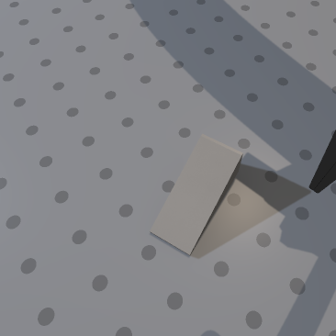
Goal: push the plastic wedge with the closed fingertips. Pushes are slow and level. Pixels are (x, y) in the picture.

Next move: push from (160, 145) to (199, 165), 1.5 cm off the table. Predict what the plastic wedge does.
It slides, and turns clockwise by about 20° (seen from above).
